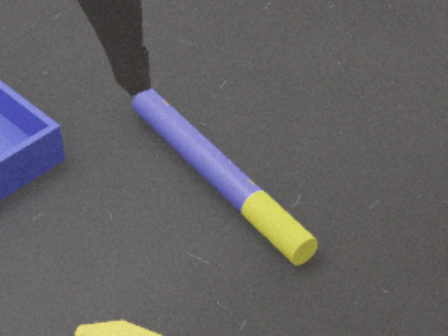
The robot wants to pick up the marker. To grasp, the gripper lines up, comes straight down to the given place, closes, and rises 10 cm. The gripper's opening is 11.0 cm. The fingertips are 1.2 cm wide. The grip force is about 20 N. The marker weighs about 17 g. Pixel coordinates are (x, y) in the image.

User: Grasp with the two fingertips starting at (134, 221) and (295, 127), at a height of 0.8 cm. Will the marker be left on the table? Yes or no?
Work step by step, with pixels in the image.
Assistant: Way in: clear.
The fingers overlap it by 0.9 cm from their tips.
Width at the pads: 1.6 cm
Once gripped, the pads press on it head-on.
Weight: about 17 g
Center of mass: (219, 171), 0.0 cm horizontally from the middle of where it's gripped
The pads can hold that.
Answer: No
